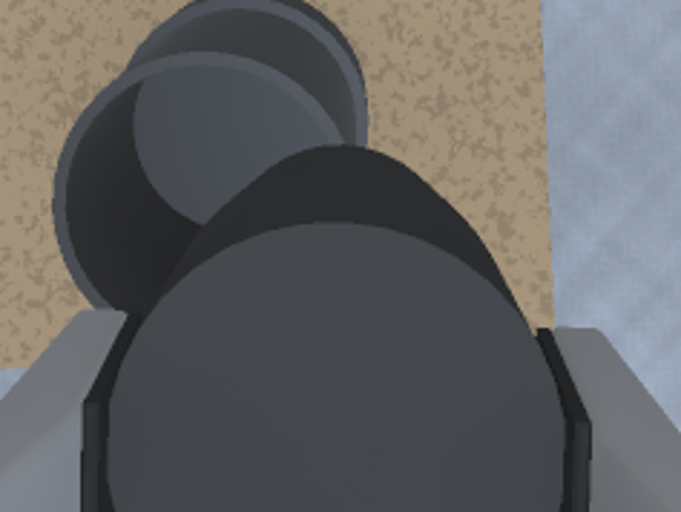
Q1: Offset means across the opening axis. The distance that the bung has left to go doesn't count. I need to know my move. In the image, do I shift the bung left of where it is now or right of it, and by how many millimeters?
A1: Left of it, 17.3 mm
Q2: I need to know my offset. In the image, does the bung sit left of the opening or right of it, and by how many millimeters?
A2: Right of it, 17.3 mm
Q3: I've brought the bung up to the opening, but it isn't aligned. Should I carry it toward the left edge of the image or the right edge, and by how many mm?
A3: The left edge, 17.3 mm
